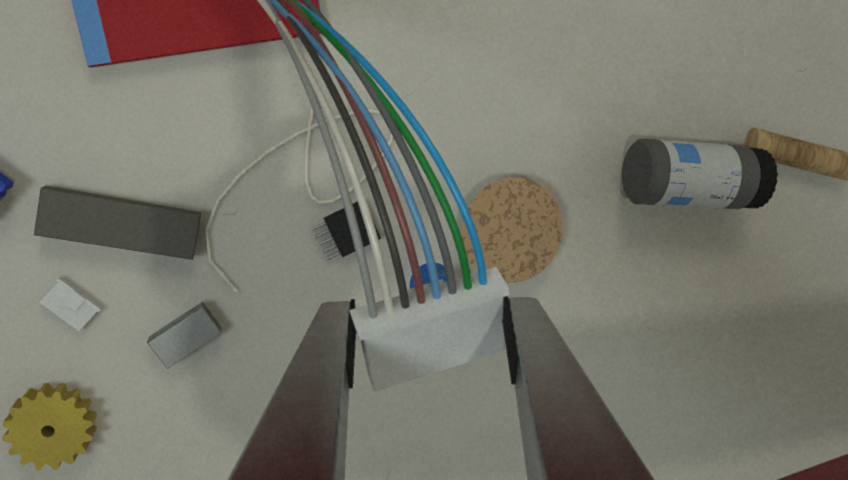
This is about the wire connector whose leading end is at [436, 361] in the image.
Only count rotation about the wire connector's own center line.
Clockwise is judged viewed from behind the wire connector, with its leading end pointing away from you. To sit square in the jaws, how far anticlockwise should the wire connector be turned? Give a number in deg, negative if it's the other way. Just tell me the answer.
-16.9

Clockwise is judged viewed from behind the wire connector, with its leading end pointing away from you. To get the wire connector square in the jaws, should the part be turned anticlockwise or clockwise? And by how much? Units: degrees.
Clockwise, 16.9°
